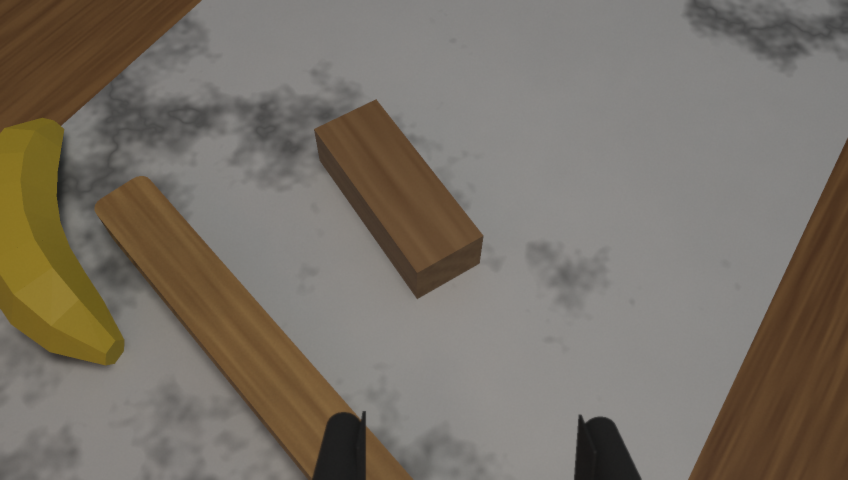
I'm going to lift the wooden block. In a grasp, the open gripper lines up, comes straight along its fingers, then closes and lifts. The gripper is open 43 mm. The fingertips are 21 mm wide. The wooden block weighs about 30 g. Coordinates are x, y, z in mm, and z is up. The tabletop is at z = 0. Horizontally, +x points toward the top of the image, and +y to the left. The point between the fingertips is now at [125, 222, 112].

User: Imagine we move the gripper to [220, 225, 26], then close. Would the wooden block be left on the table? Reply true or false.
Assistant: true
